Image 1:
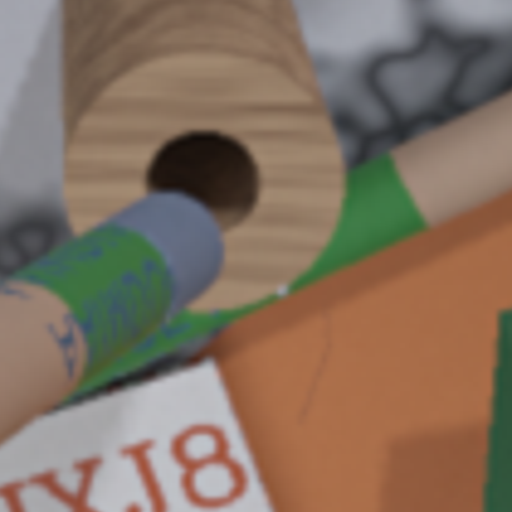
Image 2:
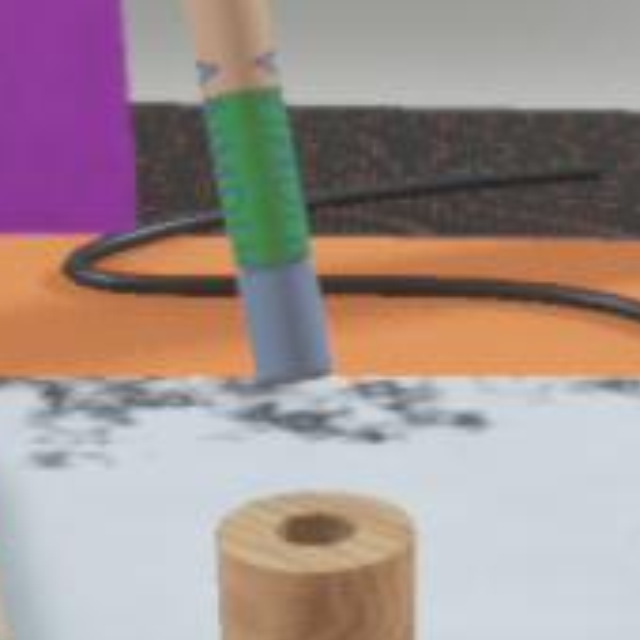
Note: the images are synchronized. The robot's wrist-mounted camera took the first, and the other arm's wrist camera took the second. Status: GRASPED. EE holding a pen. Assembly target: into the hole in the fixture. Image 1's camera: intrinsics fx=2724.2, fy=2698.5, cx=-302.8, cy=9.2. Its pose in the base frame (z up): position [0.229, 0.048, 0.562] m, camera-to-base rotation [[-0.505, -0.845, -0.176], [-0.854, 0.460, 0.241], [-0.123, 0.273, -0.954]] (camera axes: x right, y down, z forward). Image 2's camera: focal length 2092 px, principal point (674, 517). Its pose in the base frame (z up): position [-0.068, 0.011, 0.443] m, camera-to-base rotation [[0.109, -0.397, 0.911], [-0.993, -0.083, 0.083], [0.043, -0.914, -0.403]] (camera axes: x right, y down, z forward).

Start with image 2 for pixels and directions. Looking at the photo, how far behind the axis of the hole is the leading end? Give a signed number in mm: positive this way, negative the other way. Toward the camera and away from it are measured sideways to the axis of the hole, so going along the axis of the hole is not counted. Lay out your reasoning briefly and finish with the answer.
Image 2: leading end at (296, 383), hole at (316, 529)
Image 1: leading end at (172, 245), hole at (202, 183)
Let g be the gap along the axis, d the offset away from image 2's camera, and s the offset to the right in image 2
s ≈ -1.8 mm
In image 2 it looks 17.2 mm out along the axis: 0.91 g + 0.41 d = 17.2
In image 1 it looks 4.6 mm out along the axis: 0.34 g - 0.77 d - 0.54 s = 4.6
Solving: g = 17.5 mm, d = 3.0 mm
Final answer: 3.0
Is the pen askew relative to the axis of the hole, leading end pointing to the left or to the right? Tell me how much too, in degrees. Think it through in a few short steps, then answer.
Leading end at (296, 383)
30 mm back along its center line: (248, 126)
If it were straight, that would be at (288, 129)
The difference has a component of 41.2 px to the left
At about 8.99 px/mm, that's 41.2 / 8.99 = 4.6 mm
Its back end leans asin(4.6 / 30) = 9° that way, so its leading end points to the right
Final answer: right, 9 degrees
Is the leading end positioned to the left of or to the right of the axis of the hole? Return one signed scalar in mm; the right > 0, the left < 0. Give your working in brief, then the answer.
Leading end at (296, 383), hole at (316, 529)
Gap along the axis ≈ 17.5 mm
Pushed straight in, it lands at (300, 519)
Its miss has a component of 14.9 px to the left
Scale that way ≈ 8.48 px/mm
Offset = 14.9 / 8.48 = 1.8 mm
Final answer: -1.8
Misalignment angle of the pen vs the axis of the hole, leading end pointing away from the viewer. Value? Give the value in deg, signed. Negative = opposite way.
-20
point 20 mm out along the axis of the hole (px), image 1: (216, 268)
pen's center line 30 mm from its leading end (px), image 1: (40, 334)
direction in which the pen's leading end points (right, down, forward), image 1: [0.46, -0.13, 0.88]
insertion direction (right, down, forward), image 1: [0.12, -0.27, 0.95]
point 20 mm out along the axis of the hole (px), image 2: (311, 371)
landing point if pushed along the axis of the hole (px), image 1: (163, 173)
